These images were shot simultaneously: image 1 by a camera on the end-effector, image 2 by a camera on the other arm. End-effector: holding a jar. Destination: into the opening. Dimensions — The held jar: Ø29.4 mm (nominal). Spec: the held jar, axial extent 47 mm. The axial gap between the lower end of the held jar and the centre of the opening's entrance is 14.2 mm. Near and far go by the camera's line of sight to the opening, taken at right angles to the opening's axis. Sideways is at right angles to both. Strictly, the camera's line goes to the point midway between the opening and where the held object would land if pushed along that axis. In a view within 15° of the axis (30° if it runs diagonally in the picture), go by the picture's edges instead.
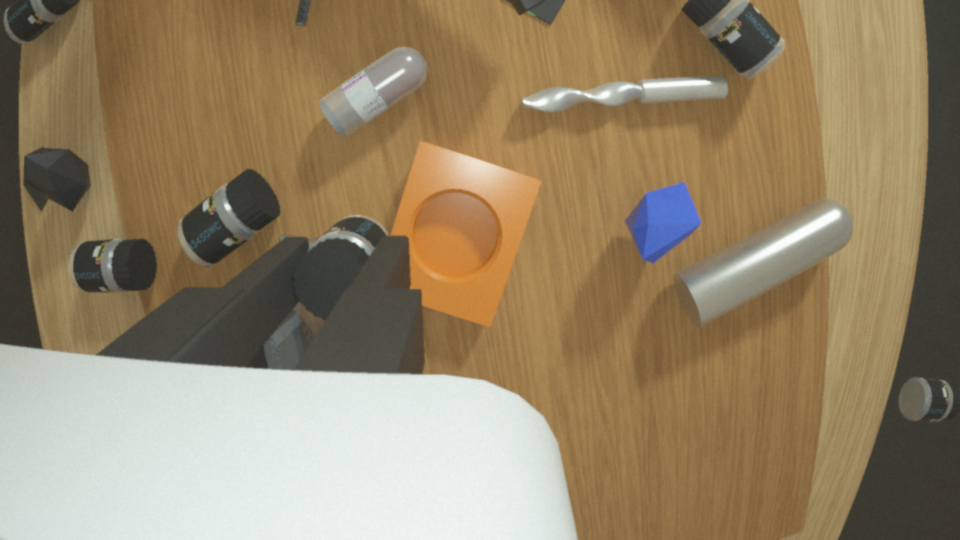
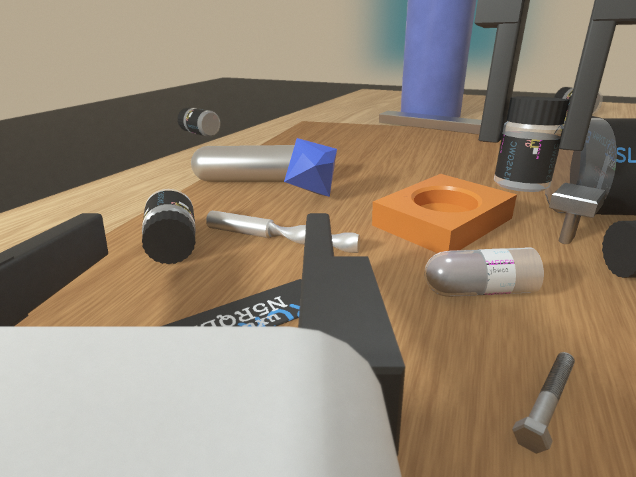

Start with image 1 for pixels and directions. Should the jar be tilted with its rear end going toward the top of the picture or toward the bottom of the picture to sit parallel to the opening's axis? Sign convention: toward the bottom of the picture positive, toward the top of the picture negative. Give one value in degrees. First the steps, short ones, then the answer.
Leading end at (359, 247)
30 mm back along its center line: (342, 269)
If it were straight, that would be at (342, 261)
The difference has a component of 8.2 px toward the bottom of the picture
At about 2.6 px/mm, that's 8.2 / 2.6 = 3.2 mm
Its rear end leans asin(3.2 / 30) = 6° that way, so its leading end points toward the top of the picture
=> -6

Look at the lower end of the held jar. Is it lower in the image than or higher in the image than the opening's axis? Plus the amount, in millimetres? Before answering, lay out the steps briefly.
Leading end at (359, 247), opening at (454, 236)
Gap along the axis ≈ 14.2 mm
Pushed straight in, it lands at (366, 241)
Its miss has a component of 4.9 px toward the bottom of the picture
Scale that way ≈ 2.18 px/mm
Offset = 4.9 / 2.18 = 2.2 mm
=> 2.2 mm lower

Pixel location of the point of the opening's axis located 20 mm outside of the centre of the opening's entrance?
(452, 243)

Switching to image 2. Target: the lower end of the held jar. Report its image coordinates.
(520, 185)

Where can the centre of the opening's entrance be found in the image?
(445, 198)

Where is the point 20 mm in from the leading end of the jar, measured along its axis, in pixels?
(528, 150)

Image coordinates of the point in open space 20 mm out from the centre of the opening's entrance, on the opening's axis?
(449, 167)

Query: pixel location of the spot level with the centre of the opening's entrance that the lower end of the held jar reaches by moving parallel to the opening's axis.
(515, 208)
